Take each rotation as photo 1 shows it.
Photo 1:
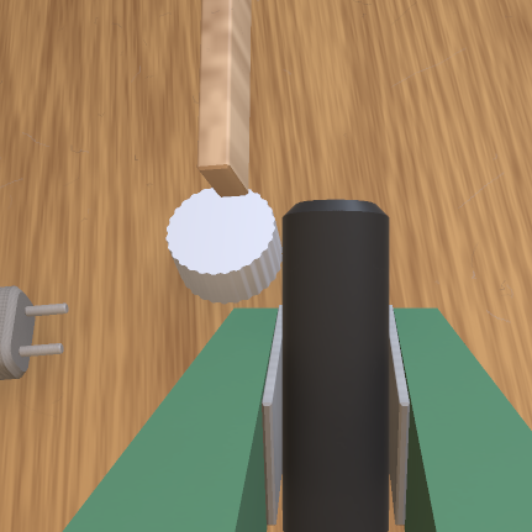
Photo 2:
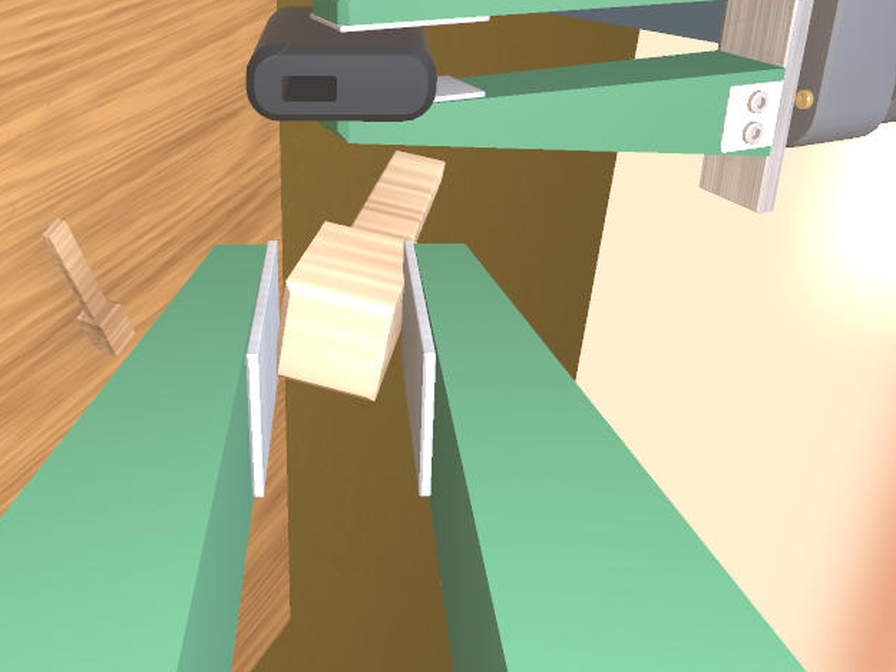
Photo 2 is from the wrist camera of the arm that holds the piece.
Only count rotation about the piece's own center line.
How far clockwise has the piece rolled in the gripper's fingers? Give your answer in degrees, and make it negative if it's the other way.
-9
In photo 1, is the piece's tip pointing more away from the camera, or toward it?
Toward
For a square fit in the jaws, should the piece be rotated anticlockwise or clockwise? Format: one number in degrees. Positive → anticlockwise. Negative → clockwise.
-9
